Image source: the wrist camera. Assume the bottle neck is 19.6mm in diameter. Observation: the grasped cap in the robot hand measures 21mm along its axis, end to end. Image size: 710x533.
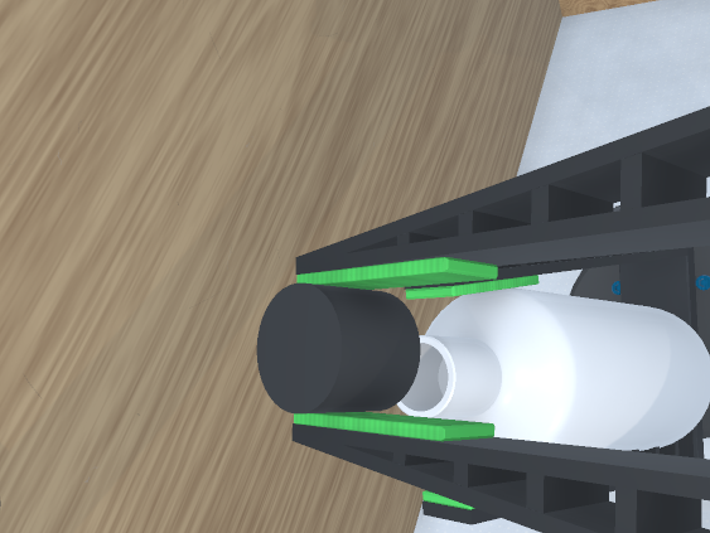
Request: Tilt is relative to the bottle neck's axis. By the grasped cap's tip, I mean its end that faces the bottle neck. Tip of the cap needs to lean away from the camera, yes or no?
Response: Yes
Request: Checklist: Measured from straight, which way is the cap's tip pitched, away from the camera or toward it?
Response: The tip is pitched 2° toward the camera.
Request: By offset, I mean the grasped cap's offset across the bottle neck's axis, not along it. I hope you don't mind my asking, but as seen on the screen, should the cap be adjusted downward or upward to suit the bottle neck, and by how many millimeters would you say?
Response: Downward, 5.4 mm
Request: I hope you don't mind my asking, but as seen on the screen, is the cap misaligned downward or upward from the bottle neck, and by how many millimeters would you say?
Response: Upward, 5.4 mm
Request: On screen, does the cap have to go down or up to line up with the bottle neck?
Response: Down
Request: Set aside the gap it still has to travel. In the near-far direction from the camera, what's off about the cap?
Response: It's too near the camera.
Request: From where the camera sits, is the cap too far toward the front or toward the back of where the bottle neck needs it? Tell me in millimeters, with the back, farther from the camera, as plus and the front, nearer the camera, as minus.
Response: -7.5 mm
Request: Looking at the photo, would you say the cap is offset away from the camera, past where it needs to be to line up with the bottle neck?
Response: No
